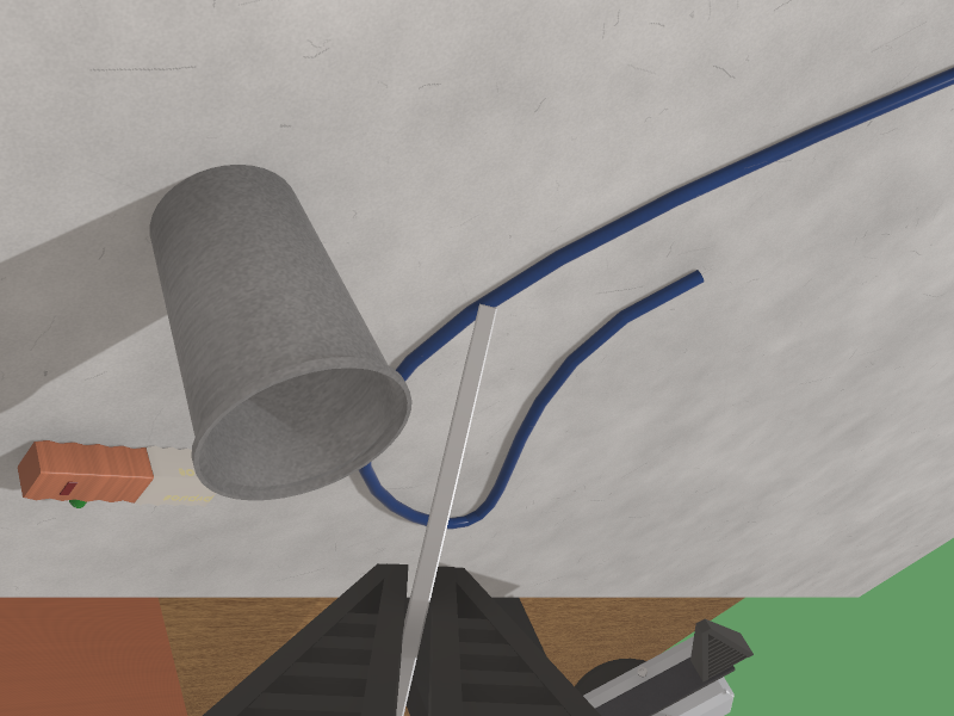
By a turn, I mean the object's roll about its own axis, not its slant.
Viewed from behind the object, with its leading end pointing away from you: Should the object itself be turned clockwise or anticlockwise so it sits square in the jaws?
anticlockwise
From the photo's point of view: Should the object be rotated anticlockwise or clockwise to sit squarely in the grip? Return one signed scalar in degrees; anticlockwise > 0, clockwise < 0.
10
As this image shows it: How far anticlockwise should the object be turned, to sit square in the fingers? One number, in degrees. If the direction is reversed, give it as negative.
10
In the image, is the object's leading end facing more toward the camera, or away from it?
away
